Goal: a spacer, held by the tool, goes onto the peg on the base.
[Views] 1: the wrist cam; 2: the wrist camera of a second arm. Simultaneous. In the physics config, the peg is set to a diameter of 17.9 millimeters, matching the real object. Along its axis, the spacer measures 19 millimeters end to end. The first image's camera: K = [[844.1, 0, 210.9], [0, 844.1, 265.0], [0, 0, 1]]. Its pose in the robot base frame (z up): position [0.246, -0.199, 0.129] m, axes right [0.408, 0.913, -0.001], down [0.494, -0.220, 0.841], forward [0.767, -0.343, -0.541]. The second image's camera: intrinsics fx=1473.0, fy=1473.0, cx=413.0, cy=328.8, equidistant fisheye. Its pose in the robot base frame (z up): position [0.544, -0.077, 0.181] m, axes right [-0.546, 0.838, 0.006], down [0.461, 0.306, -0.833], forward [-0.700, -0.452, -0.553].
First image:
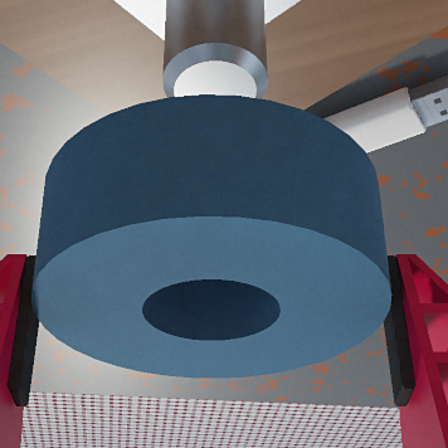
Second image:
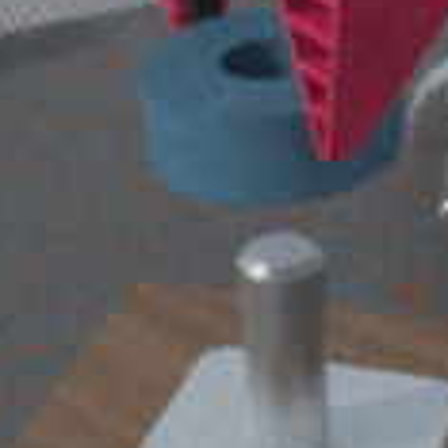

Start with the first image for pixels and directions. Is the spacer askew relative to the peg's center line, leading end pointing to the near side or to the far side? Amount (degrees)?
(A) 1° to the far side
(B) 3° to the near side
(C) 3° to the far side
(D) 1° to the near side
B
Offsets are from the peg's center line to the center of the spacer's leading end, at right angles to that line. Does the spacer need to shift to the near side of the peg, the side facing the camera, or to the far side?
far
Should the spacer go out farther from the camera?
Yes
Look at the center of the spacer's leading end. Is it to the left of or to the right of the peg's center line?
left
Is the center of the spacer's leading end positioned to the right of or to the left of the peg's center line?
left
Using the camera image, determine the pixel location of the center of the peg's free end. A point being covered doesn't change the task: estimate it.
[215, 91]
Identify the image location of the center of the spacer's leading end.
[211, 202]
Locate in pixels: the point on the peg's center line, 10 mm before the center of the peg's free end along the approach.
[215, 136]
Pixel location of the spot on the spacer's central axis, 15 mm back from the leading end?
[211, 290]
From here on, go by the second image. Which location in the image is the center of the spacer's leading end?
[277, 142]
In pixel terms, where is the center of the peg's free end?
[280, 249]
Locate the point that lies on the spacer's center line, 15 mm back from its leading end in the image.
[270, 74]
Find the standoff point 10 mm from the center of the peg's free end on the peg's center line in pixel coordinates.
[278, 207]
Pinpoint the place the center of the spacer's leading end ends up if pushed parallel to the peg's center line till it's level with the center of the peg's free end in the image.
[282, 247]
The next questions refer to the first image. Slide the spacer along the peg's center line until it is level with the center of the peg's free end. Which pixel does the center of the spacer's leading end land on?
[211, 88]
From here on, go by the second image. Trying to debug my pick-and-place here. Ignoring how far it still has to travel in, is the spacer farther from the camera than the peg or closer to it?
Farther
